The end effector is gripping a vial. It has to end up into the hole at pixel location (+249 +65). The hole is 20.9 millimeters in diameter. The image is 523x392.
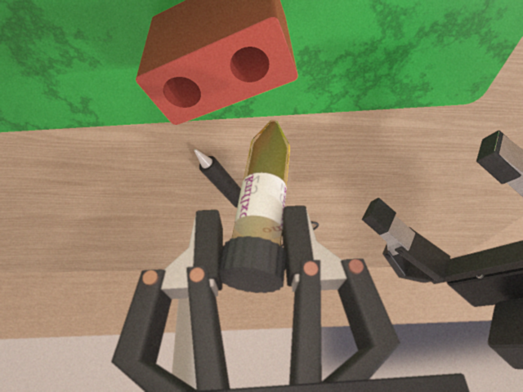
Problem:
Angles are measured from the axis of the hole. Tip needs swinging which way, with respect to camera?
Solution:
Toward the camera.
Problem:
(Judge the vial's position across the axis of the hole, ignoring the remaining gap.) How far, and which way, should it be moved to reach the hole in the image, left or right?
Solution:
9.3 mm left
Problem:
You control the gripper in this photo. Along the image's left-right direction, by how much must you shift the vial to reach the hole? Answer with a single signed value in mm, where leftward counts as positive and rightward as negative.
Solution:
+9.3 mm
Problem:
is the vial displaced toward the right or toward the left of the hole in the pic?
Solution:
toward the right
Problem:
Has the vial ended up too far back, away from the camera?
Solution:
Yes
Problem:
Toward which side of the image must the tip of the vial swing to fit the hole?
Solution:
Left
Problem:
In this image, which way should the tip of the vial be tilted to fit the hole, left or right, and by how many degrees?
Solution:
Left, 10 degrees
